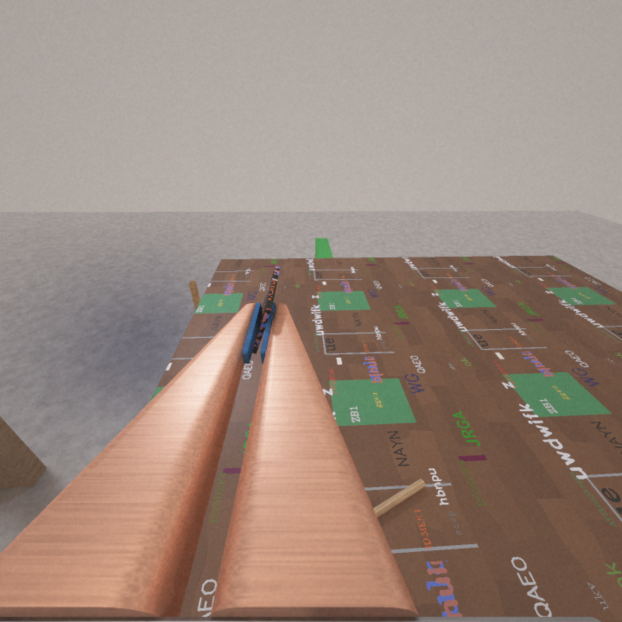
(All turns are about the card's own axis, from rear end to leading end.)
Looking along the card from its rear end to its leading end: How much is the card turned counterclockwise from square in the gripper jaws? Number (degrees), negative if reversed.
-20

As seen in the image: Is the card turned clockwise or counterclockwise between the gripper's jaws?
Clockwise

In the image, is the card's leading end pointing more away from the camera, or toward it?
Away

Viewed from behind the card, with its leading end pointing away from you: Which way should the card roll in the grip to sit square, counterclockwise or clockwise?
Counterclockwise
